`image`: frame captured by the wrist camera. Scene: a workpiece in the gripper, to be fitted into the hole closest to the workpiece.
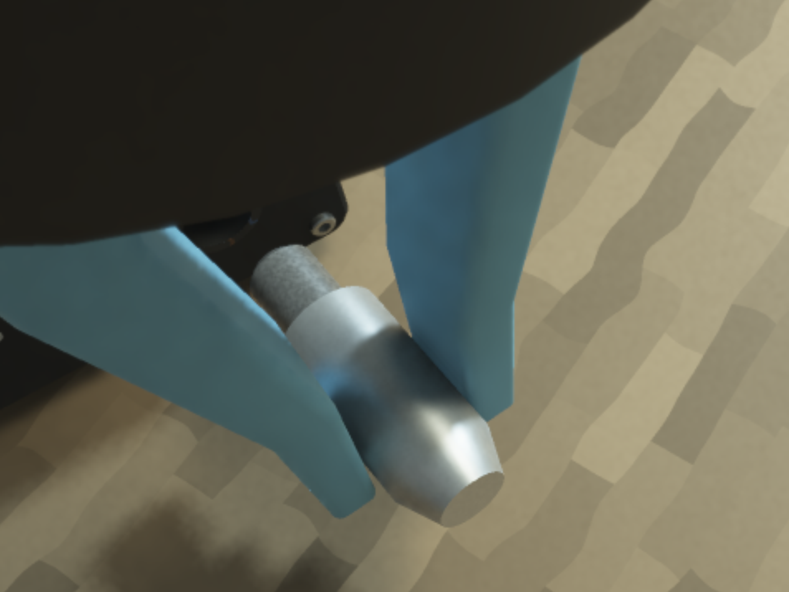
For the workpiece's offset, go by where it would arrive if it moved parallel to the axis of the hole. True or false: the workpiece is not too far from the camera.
True
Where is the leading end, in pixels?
[275, 266]
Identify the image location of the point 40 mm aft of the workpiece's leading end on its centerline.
[437, 458]
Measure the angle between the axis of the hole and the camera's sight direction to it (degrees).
54°
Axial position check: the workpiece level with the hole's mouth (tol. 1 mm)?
no
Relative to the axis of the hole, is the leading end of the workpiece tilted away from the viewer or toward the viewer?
away
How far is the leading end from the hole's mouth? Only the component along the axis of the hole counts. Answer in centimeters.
1.5 cm
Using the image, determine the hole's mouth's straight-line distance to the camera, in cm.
19.5 cm
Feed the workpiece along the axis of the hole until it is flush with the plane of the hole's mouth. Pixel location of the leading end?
[231, 195]
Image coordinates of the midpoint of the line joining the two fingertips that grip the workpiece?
[395, 413]
